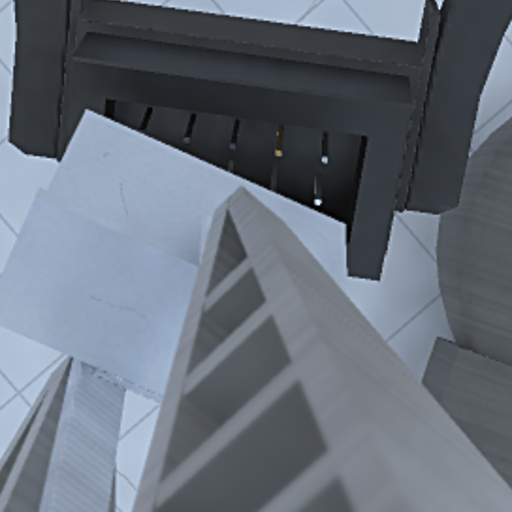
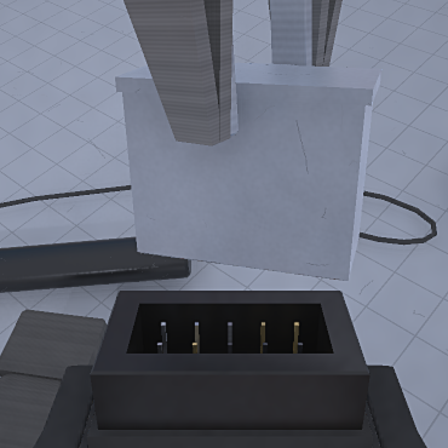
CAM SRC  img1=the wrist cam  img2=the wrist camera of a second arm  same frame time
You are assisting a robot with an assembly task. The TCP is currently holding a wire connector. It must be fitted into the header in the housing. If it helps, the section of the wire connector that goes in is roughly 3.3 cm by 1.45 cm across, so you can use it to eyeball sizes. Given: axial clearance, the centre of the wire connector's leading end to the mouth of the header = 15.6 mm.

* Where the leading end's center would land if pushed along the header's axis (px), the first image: (203, 168)
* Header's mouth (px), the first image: (228, 172)
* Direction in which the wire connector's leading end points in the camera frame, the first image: [0.10, -0.37, 0.92]
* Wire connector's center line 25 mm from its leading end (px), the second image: (251, 88)
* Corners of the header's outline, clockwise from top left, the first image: (105, 98), (368, 136), (349, 244), (95, 206)
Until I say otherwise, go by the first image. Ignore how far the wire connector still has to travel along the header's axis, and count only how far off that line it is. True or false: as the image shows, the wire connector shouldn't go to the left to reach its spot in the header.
True
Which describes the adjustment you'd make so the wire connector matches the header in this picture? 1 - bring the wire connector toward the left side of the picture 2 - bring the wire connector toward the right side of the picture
2
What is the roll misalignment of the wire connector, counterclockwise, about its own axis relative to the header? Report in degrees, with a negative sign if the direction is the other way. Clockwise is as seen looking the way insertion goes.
-17
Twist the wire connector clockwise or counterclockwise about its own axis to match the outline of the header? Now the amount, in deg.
Counterclockwise, 17 deg
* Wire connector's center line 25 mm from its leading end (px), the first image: (169, 317)
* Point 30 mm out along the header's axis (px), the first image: (208, 275)
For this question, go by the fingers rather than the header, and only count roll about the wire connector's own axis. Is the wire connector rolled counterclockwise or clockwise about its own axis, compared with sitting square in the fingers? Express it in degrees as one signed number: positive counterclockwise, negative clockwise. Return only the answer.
18
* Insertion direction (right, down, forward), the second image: [0.00, 0.89, 0.46]
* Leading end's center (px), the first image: (191, 217)
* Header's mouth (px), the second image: (230, 326)
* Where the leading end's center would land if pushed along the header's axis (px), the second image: (248, 326)
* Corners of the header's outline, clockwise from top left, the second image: (139, 303), (320, 303), (333, 353), (126, 353)
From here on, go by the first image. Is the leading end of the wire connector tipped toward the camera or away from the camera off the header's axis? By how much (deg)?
0 deg
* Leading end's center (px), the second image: (250, 246)
